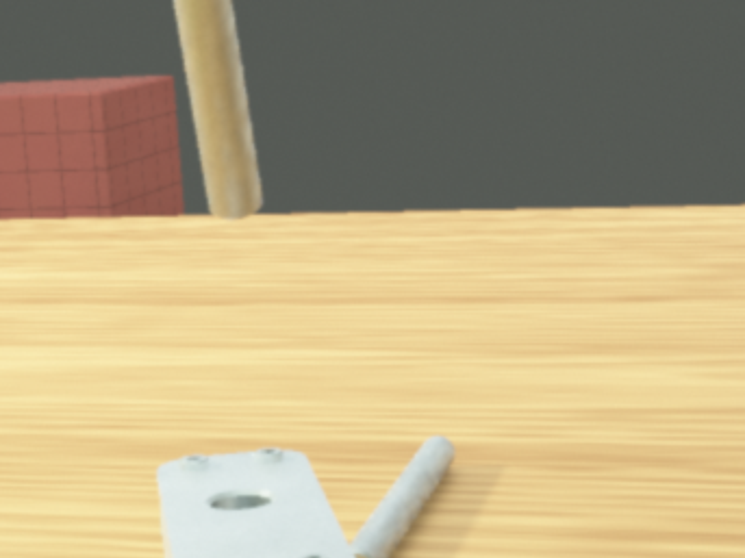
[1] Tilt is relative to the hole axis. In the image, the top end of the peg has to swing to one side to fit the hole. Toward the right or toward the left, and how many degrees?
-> Toward the right, 4.5°
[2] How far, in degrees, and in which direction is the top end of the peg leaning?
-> 4.5° to the left
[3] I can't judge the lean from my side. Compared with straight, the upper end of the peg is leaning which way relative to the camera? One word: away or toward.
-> toward
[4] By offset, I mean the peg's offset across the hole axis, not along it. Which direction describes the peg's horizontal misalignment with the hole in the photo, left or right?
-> Right
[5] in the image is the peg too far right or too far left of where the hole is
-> too far right
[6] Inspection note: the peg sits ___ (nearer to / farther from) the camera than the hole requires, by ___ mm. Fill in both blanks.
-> Nearer to, 6 mm
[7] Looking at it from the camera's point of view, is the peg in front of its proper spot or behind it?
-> front
